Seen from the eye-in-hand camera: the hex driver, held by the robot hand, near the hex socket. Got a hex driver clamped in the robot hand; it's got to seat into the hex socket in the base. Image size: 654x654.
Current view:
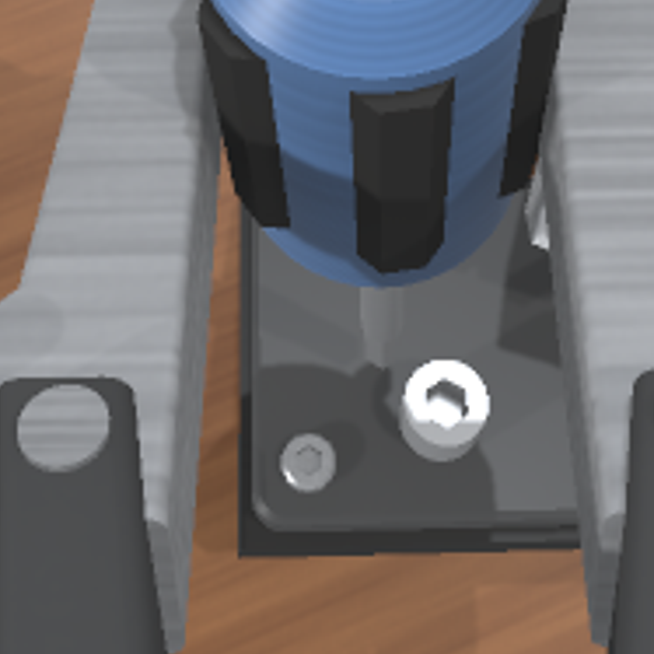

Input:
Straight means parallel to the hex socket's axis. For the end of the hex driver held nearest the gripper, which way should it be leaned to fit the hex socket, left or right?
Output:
right
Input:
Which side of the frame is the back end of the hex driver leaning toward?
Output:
Left
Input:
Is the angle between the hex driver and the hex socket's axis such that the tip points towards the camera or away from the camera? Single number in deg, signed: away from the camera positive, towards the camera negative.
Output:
3
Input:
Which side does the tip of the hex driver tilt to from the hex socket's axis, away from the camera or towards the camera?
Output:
away
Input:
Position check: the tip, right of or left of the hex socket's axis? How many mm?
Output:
left, 7.4 mm
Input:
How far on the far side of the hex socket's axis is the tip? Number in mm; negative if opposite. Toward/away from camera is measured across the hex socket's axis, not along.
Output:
2.6
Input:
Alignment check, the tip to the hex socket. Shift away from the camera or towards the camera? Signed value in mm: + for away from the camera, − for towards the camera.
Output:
-2.6
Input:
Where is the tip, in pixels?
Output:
[382, 349]
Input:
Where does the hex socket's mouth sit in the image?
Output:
[446, 402]
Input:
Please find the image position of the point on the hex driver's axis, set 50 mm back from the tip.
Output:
[379, 173]
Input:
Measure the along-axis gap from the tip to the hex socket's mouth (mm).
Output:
1.4 mm
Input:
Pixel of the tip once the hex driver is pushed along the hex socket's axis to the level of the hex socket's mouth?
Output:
[381, 353]
